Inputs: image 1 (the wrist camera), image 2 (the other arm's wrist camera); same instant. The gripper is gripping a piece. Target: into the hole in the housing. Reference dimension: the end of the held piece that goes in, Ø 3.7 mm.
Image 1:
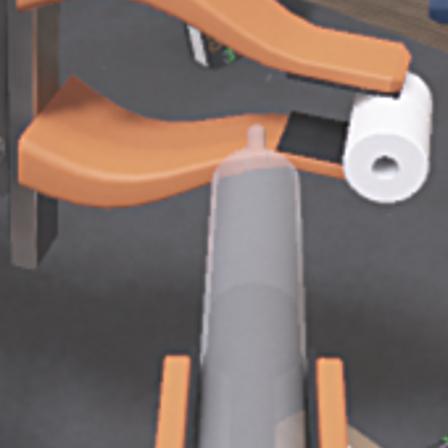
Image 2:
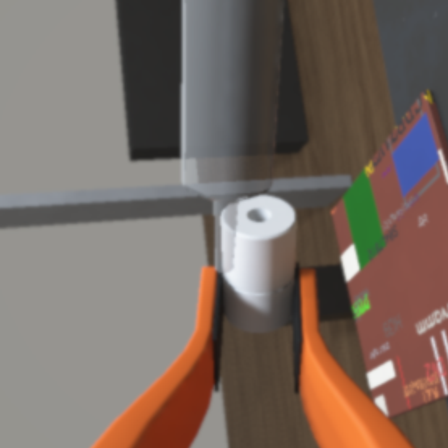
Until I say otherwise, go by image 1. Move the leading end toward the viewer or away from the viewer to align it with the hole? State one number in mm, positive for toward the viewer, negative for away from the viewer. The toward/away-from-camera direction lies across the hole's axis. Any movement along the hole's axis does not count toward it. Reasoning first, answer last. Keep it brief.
Image 1: leading end at (256, 132), hole at (385, 167)
Image 2: leading end at (224, 268), hole at (258, 215)
Let g be the gap along the axis, d the offset away from image 1's camera, and s the offset to the right in image 1
s ≈ -22.3 mm
In image 1 it looks -3.4 mm out along the axis: 0.5 g + 0.86 d + 0.1 s = -3.4
In image 2 it looks -8.5 mm out along the axis: 0.82 g - 0.03 d + 0.57 s = -8.5
Solving: g = 5.0 mm, d = -4.3 mm
=> -4.3
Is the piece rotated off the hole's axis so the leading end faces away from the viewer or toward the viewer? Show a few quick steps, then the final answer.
If it were straight, the piece would be seen about 30° from end-on
It's seen about 32° from end-on
Its tail end leans 32 - 30 = 2° away from the viewer, so its leading end points toward the viewer
=> Toward
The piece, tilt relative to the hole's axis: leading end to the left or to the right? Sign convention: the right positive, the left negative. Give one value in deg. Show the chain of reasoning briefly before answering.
Leading end at (256, 132)
50 mm back along its center line: (253, 336)
If it were straight, that would be at (199, 315)
The difference has a component of 57.2 px to the right
At about 7.64 px/mm, that's 57.2 / 7.64 = 7.5 mm
Its tail end leans asin(7.5 / 50) = 9° that way, so its leading end points to the left
=> -9
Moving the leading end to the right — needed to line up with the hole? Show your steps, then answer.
Leading end at (256, 132), hole at (385, 167)
Gap along the axis ≈ 5.0 mm
Pushed straight in, it lands at (261, 118)
Its miss has a component of 131.6 px to the left
Scale that way ≈ 5.91 px/mm
Offset = 131.6 / 5.91 = 22.3 mm
=> Yes
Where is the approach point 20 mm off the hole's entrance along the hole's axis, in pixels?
(377, 232)
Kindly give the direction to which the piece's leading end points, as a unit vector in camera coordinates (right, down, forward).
[0.02, -0.61, 0.79]
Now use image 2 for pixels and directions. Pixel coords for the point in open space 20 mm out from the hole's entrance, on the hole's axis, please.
(259, 120)
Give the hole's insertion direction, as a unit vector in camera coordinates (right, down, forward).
[0.00, 0.83, 0.56]
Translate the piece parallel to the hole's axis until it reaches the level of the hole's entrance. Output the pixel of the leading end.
(224, 292)
